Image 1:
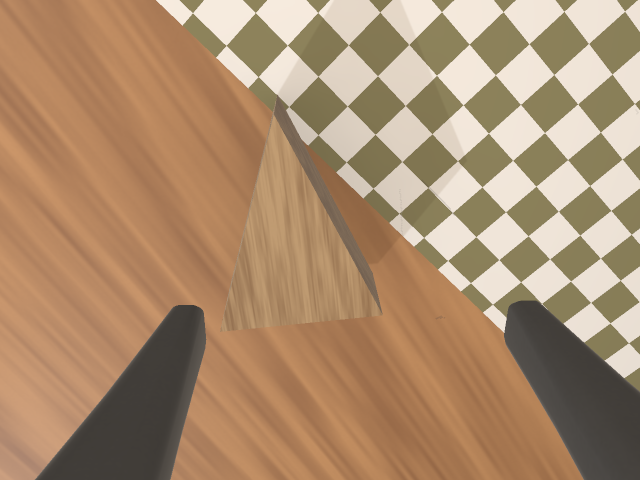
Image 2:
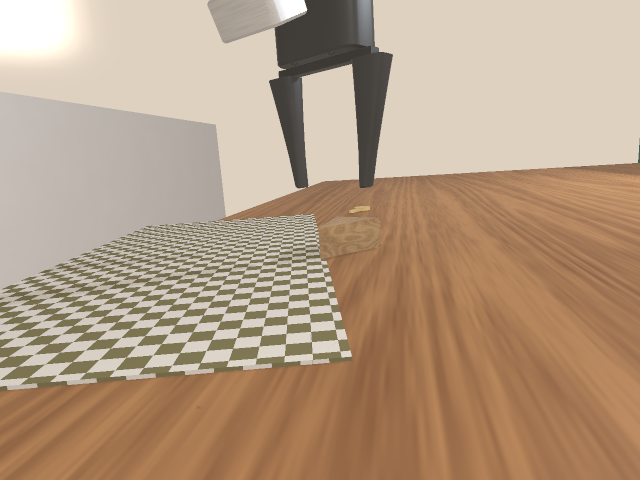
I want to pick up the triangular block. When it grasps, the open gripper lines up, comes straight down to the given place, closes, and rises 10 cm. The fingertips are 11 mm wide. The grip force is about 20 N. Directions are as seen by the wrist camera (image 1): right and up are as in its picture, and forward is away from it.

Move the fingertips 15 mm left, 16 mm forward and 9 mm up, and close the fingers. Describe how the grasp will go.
A finger catches its edge, and pushes it aside.
